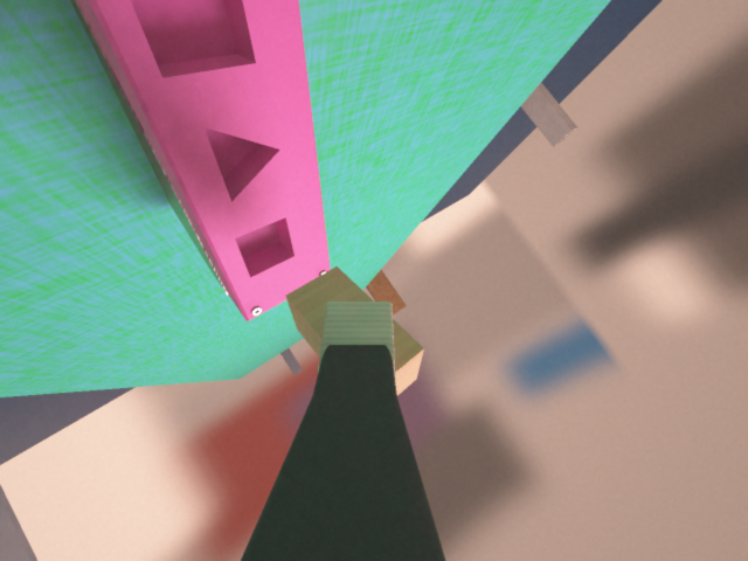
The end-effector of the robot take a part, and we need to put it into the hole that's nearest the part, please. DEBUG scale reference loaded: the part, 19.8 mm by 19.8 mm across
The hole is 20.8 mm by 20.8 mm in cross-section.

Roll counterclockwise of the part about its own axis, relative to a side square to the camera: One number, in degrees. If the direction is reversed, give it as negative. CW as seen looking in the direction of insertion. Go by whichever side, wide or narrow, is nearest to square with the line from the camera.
-18
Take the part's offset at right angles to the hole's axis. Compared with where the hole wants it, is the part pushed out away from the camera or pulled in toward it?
Pushed out
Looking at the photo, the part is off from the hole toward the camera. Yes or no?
No
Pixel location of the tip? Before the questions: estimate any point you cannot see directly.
(316, 298)
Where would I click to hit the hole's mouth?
(267, 248)
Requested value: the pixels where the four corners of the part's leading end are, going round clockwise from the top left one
(285, 295), (336, 265), (341, 301), (297, 329)
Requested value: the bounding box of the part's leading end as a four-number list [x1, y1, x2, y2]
[285, 265, 341, 329]
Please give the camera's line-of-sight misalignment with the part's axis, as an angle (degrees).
54
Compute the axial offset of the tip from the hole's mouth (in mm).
34
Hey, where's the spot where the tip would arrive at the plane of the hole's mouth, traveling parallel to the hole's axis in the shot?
(270, 248)
